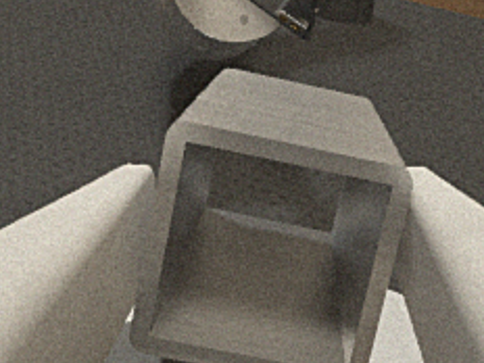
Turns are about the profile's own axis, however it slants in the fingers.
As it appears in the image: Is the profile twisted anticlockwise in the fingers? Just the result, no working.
No
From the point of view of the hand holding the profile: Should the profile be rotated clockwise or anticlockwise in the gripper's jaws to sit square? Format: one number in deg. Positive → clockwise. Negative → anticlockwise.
-12
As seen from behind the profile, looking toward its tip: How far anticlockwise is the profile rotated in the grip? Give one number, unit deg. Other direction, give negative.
-12
